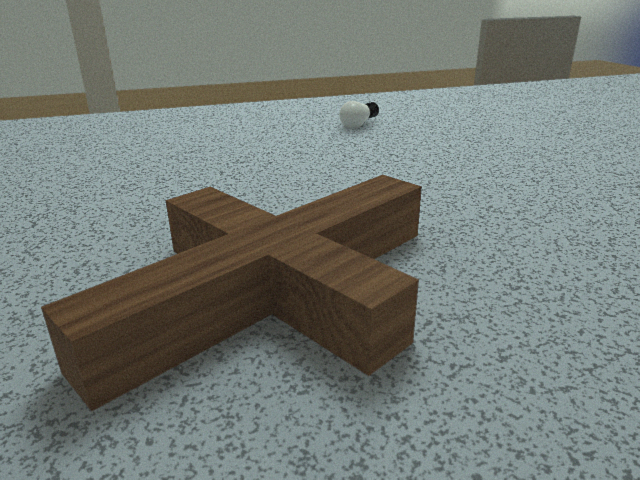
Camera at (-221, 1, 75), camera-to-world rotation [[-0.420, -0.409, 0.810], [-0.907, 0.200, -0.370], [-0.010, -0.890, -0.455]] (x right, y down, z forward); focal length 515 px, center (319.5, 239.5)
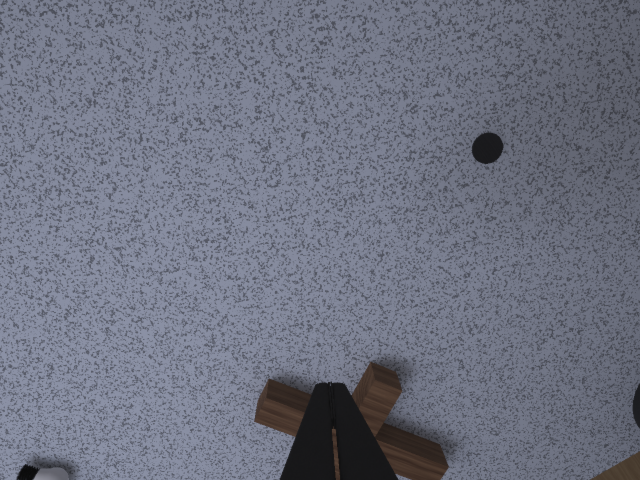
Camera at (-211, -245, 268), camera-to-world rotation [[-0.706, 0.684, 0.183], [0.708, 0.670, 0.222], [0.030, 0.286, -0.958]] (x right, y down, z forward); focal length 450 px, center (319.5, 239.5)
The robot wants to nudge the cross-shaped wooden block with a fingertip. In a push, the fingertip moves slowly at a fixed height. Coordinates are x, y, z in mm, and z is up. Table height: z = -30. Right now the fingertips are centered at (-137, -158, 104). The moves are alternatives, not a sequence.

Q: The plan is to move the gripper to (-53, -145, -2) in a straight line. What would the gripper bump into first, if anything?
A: Nothing

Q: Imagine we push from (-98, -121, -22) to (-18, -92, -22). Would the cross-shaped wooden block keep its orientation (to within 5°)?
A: No.

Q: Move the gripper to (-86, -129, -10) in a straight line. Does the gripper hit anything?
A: No

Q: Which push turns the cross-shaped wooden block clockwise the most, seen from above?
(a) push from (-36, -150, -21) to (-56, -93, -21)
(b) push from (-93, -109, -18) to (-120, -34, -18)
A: (b)

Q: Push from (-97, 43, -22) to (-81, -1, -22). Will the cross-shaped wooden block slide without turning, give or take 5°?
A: Yes

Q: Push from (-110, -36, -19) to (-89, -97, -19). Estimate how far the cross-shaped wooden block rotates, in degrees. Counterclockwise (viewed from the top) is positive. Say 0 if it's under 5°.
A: 40

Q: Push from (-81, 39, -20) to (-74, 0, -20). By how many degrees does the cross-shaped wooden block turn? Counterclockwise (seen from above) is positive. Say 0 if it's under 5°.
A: 0
